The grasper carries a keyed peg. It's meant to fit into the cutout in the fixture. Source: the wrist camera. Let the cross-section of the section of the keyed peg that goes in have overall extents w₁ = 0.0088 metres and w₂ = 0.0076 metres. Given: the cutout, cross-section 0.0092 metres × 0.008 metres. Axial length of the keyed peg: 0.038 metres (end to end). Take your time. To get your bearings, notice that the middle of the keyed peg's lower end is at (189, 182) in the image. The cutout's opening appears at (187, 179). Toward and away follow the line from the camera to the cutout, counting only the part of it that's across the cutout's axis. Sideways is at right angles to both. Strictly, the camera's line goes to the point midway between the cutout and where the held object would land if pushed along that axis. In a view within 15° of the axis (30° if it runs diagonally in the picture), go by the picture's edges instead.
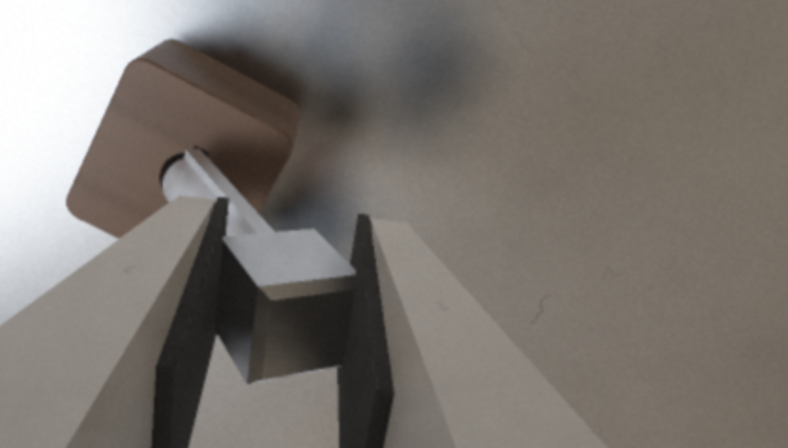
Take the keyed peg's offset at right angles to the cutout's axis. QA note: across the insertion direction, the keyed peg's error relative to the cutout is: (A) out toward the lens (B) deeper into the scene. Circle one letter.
A
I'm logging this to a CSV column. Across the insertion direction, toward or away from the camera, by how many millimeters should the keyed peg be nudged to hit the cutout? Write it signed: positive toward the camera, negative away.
-1.1
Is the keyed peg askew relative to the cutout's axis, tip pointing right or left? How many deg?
left, 26°
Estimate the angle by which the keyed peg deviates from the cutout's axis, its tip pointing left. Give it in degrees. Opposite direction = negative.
26
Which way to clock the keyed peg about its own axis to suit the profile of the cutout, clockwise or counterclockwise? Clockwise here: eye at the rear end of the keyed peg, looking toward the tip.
clockwise
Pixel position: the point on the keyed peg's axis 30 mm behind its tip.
(273, 290)
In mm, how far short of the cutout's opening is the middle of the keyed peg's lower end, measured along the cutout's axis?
3.3 mm
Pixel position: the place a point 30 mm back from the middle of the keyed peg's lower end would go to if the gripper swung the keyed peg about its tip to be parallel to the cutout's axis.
(128, 283)
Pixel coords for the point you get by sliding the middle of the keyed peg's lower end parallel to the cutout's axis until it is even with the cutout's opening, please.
(194, 175)
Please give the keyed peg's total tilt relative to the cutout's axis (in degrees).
28°
